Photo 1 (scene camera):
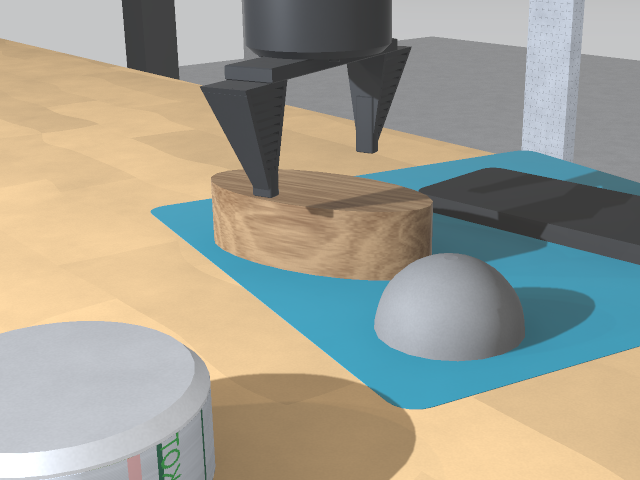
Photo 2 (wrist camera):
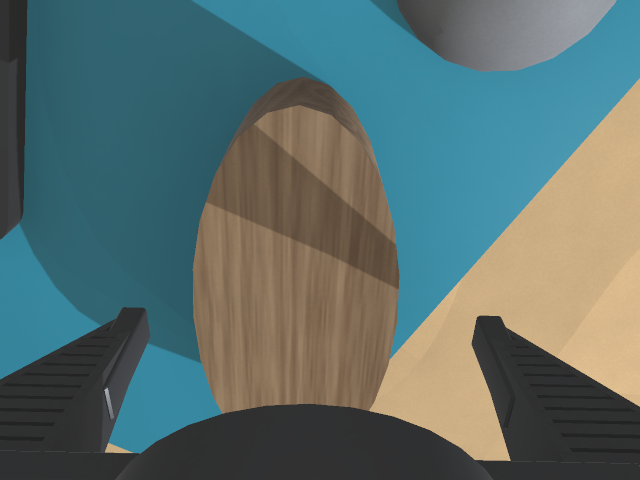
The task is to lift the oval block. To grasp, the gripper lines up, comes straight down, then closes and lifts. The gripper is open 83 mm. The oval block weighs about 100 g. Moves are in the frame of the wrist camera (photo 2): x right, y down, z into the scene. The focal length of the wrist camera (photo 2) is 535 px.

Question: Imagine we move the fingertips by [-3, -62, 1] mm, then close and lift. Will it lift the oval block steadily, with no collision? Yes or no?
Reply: No

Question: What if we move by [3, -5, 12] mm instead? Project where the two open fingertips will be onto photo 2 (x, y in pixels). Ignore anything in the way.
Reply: [172, 296] and [469, 303]
